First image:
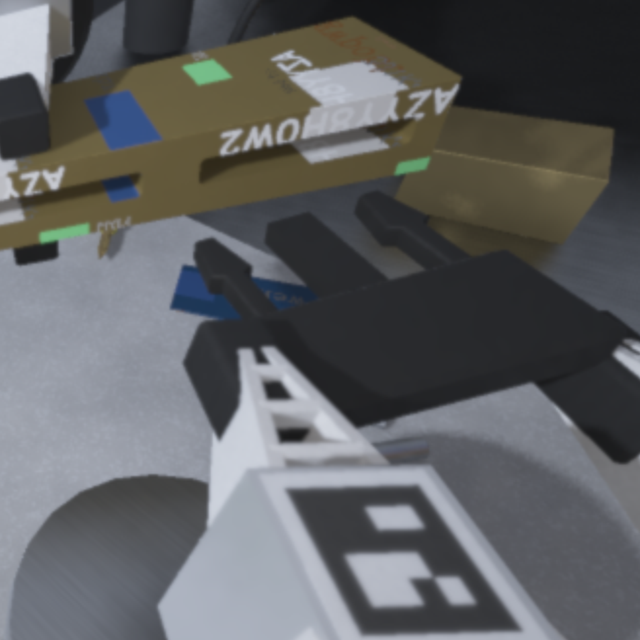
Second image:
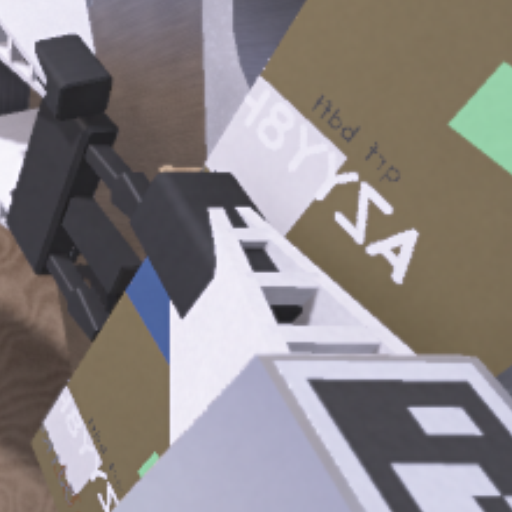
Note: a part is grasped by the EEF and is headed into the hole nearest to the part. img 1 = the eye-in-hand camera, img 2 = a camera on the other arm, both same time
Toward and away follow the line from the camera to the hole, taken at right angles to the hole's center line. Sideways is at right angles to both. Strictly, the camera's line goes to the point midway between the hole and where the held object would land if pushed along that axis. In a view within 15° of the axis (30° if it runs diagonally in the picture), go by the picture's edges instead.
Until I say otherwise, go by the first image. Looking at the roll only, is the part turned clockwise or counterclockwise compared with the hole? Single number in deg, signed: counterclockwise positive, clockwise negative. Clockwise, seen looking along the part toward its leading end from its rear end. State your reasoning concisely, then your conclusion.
Across its leading end, its midline runs from [193, 251] to [376, 199]
Matched to the hole, that would run from [193, 250] to [376, 200]
So it's rolled about 1° counterclockwise
Final answer: 1
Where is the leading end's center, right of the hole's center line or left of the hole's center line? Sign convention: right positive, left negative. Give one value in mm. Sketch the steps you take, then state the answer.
Leading end at [284, 225], hole at [304, 151]
Gap along the axis ≈ 13.4 mm
Pushed straight in, it lands at [252, 187]
Its miss has a component of 62.7 px left
Scale that way ≈ 6.02 px/mm
Offset = 62.7 / 6.02 = 10.4 mm
Final answer: -10.4
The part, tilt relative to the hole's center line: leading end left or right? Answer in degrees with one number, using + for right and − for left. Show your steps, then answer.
Leading end at [284, 225]
30 mm back along its center line: [410, 341]
If it were straight, that would be at [383, 345]
The difference has a component of 23.0 px right
At about 8.18 px/mm, that's 23.0 / 8.18 = 2.8 mm
Its rear end leans asin(2.8 / 30) = 5° that way, so its leading end points left
Final answer: -5
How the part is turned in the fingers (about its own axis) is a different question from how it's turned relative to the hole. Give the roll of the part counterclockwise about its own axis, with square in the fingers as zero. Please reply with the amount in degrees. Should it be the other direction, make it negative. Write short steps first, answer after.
Across its leading end, its midline runs from [193, 251] to [376, 199]
Square in the fingers, that would run from [197, 234] to [368, 217]
So it's rolled about 13° counterclockwise
Final answer: 13
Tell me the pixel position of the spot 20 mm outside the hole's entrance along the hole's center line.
[365, 209]
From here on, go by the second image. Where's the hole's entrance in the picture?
[116, 375]
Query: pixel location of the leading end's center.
[128, 282]
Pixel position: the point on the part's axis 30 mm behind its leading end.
[55, 180]
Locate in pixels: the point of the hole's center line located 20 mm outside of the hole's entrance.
[67, 282]
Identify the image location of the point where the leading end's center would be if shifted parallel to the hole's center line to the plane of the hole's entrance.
[167, 347]
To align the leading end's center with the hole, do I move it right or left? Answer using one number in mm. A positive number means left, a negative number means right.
9.7
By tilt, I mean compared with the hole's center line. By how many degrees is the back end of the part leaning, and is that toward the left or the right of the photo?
4°, toward the left.
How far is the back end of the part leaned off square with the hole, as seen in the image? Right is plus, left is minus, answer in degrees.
-4°
